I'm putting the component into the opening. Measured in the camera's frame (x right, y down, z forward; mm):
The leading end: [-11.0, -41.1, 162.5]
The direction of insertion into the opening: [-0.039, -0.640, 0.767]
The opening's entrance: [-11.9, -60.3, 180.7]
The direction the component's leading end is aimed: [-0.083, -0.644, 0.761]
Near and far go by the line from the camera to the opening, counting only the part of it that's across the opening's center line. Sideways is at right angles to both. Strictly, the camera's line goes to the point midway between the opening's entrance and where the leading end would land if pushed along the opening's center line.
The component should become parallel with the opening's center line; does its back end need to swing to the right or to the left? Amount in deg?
left, 2.6 degrees
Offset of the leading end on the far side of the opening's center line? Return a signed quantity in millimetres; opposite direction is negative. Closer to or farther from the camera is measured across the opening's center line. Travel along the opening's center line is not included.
+3
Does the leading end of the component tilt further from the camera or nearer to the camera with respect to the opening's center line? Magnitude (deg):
nearer, 0.2 degrees
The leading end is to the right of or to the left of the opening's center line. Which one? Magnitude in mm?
0 mm
